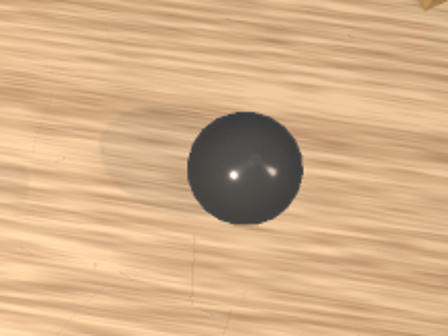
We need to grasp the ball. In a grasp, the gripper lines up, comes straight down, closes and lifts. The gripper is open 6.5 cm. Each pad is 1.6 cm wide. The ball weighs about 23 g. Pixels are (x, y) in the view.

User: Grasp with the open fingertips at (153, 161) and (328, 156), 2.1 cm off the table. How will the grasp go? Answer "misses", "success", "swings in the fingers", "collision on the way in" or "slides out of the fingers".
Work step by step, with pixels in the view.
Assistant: Way in: clear.
The fingers overlap it by 2.1 cm from their tips.
Width at the pads: 4.1 cm
Once gripped, the pads press on it about 10° from head-on.
Weight: about 23 g
Center of mass: (244, 168), 0.4 cm horizontally from the middle of where it's gripped
The pads can hold that.
Answer: success
